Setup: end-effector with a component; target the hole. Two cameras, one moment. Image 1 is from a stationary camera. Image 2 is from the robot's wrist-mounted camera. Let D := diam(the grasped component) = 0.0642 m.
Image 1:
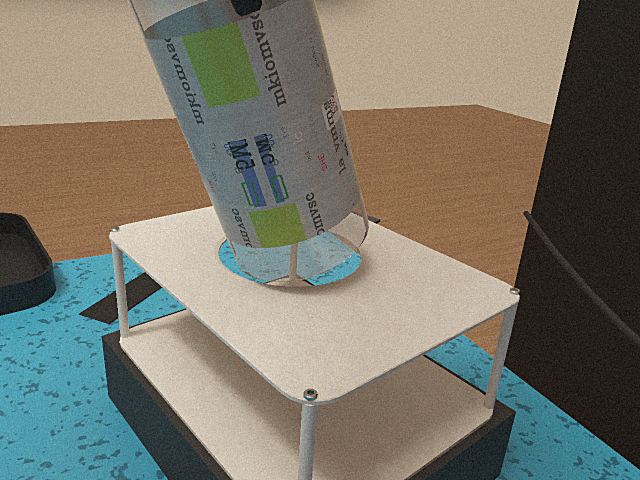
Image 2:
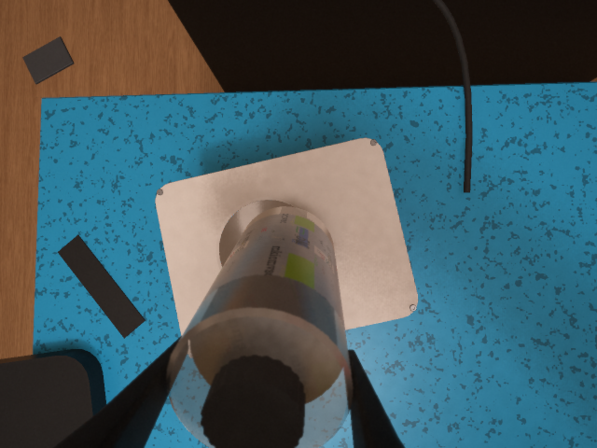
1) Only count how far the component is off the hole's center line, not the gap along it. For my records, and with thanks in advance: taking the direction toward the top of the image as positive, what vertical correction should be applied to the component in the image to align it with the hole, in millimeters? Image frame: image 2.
+1.4 mm
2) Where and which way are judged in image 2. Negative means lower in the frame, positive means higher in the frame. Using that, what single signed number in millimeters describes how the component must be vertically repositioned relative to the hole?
+1.4 mm
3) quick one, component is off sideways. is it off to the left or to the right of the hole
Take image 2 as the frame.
to the right
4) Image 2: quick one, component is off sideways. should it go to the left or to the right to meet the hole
to the left
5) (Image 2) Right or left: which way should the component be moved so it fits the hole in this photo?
left
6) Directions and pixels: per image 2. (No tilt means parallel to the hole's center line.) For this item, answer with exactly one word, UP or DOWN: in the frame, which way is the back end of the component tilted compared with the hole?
DOWN
